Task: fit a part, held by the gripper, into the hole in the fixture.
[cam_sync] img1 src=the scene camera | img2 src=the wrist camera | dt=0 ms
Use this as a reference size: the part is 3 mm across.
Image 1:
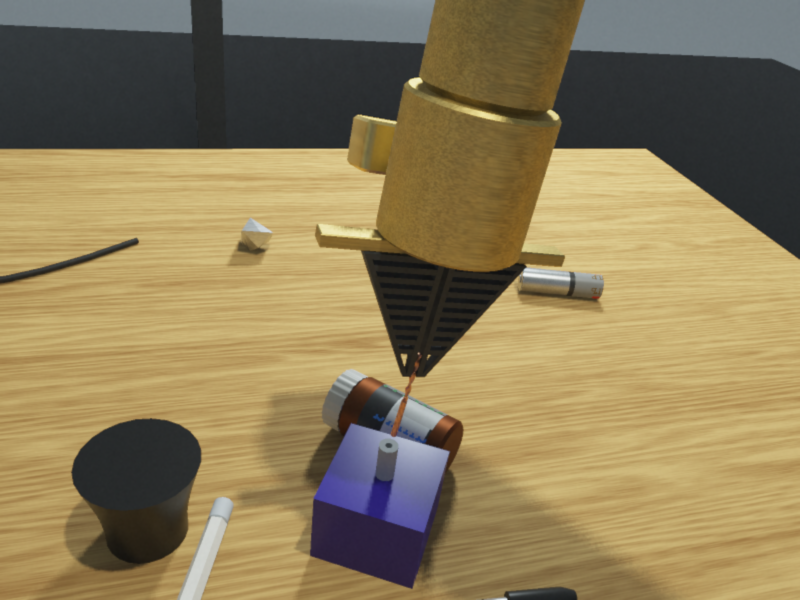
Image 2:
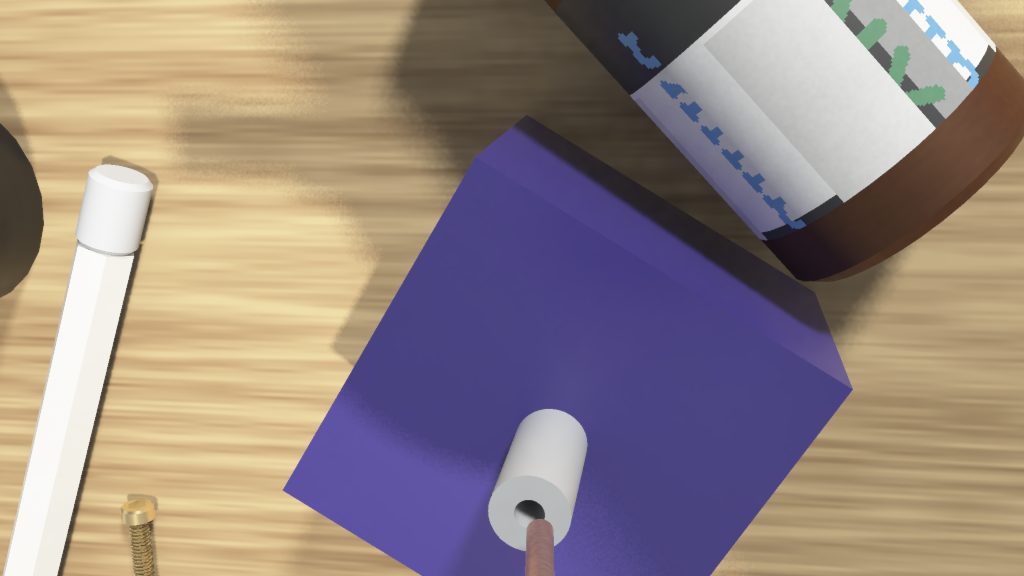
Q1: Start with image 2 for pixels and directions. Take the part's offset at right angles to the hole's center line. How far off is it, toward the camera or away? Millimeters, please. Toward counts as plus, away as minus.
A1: +2 mm
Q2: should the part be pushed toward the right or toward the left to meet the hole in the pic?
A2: toward the left
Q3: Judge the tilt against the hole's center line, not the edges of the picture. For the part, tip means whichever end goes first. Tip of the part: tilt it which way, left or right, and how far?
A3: 7° to the right
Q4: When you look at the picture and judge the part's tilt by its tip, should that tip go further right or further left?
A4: The tip should go further right.
